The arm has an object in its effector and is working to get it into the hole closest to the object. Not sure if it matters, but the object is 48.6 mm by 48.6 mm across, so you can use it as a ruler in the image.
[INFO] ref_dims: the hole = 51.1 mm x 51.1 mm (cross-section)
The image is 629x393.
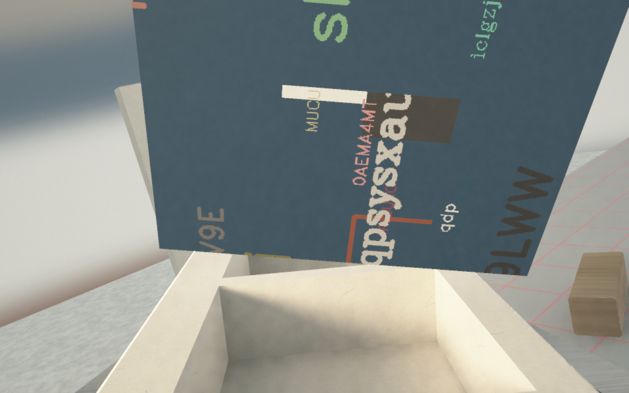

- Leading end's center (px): [340, 175]
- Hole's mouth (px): [334, 324]
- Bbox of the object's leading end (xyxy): [159, 113, 526, 276]
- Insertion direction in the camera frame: [0.08, 0.98, 0.19]
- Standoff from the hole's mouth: 27.7 mm
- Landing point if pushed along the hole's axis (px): [352, 322]
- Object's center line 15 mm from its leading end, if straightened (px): [334, 87]
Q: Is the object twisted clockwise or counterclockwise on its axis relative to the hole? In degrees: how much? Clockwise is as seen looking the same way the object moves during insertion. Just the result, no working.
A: 4° clockwise
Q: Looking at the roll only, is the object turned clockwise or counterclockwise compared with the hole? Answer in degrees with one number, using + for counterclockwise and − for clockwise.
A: -4
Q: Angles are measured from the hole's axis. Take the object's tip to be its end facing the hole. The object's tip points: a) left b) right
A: a
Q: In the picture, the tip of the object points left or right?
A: left
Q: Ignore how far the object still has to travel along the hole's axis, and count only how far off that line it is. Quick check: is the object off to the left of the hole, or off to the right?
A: It's off to the right.
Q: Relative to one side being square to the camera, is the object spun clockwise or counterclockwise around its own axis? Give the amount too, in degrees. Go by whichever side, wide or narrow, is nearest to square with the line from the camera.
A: 4° counterclockwise
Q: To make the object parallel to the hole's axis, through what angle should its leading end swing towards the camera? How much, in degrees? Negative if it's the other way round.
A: +20
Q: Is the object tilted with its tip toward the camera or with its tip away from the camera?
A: It's tilted 20° with its tip away from the camera.
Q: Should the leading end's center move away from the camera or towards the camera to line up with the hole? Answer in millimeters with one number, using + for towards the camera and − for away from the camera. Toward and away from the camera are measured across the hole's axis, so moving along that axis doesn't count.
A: +0.1
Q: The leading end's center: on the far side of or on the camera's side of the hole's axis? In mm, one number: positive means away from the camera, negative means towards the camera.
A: +0.1
